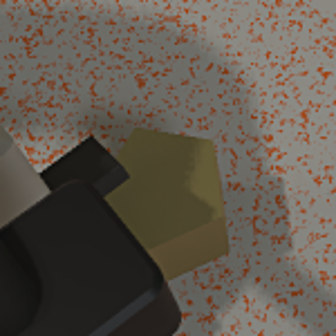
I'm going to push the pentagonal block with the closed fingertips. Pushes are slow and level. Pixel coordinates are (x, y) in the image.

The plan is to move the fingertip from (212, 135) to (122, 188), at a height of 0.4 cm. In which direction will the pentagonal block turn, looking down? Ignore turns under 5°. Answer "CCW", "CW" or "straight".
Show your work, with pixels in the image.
In the image, it goes mostly left.
The center of mass is at (168, 205). Projected to the push's height, it's at (173, 219).
The push's line passes above the center of mass.
Pushing left, above the center of mass, turns it counterclockwise.
Answer: CCW
